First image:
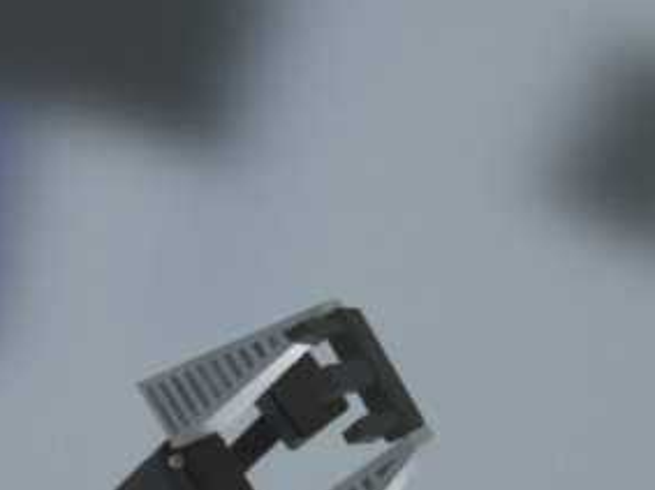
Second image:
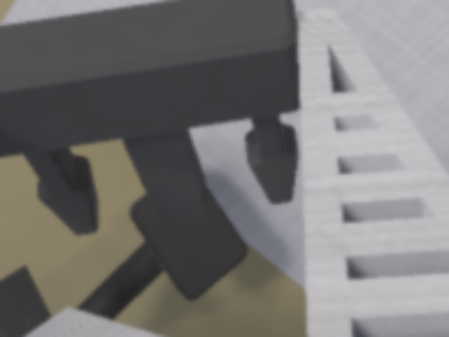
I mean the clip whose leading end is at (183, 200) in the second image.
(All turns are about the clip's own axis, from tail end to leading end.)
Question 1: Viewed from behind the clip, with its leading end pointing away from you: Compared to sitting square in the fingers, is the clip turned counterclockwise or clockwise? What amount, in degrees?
Counterclockwise, 5°

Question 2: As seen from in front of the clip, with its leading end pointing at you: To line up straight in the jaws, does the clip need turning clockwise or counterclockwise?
Counterclockwise

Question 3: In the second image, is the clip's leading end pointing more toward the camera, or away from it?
Away

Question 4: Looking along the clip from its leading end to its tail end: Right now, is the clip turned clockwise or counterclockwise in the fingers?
Clockwise

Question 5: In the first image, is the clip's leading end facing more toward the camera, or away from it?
Toward

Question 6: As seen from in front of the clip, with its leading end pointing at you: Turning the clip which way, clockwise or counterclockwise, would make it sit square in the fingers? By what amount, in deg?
Counterclockwise, 5°
